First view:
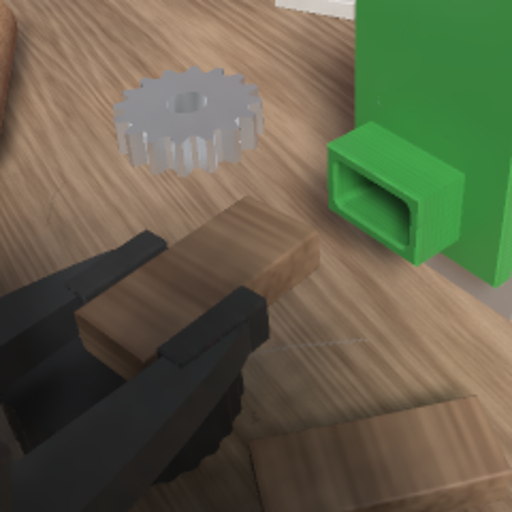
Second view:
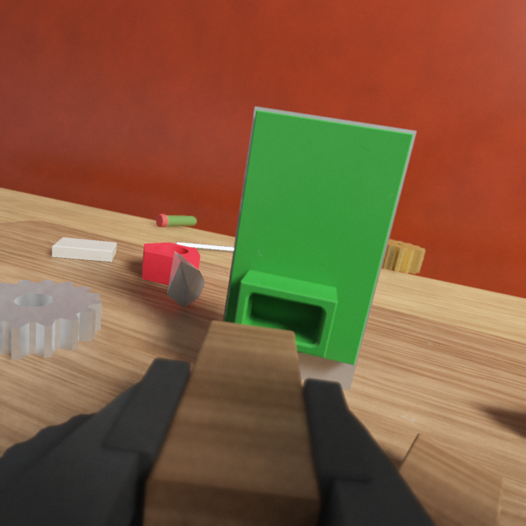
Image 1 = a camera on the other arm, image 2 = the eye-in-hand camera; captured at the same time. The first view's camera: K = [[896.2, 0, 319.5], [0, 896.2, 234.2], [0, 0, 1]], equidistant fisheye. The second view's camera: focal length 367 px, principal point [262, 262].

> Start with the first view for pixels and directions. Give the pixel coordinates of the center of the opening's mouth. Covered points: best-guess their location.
[370, 205]
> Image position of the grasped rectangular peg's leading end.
[282, 230]
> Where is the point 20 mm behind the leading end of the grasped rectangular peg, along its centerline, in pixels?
[217, 278]
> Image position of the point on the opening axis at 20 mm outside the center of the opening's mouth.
[303, 243]
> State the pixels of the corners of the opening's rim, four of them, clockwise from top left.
[335, 160], [408, 206], [406, 250], [335, 203]
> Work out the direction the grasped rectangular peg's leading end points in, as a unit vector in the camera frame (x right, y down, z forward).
[0.65, -0.49, 0.58]
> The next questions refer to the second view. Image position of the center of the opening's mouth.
[282, 320]
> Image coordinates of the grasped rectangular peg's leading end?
[250, 344]
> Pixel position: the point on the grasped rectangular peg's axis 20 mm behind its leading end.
[244, 390]
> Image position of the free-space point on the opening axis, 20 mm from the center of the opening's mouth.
[274, 349]
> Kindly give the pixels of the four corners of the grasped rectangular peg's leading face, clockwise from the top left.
[210, 319], [295, 331], [288, 368], [206, 357]
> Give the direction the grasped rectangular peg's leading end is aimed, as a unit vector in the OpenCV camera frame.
[0.02, -0.24, 0.97]
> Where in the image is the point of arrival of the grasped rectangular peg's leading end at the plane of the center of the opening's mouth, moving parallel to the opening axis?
[263, 315]
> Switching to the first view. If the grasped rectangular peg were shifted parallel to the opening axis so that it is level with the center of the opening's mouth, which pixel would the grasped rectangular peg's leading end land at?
[351, 192]
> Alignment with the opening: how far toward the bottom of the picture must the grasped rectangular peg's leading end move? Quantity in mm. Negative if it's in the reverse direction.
+4.6
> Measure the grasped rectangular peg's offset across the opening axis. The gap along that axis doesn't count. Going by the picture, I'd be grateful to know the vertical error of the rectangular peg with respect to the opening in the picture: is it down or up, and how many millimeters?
Up, 4.6 mm
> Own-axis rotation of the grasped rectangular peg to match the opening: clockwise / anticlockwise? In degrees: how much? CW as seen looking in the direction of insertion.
2° clockwise
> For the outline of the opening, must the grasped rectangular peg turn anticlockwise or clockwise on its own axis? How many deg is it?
2° clockwise
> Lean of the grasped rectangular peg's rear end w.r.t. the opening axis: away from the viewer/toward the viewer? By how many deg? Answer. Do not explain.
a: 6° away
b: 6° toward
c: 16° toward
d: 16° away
b
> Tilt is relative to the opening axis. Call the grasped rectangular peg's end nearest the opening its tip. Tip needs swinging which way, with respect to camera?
Toward the camera.
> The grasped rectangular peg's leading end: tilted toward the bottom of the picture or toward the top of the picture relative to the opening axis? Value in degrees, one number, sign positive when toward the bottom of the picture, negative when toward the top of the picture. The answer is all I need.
-6
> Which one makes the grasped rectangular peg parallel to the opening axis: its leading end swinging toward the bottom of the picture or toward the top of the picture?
Down
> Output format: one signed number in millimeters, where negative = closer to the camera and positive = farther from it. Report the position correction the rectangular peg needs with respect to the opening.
-4.2
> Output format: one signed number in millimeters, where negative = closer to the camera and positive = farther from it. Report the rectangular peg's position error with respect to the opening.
4.2
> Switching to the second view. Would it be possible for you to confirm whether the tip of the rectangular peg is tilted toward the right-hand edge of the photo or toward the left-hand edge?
It is tilted toward the left-hand edge.
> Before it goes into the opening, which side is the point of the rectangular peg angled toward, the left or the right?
It's angled toward the left.
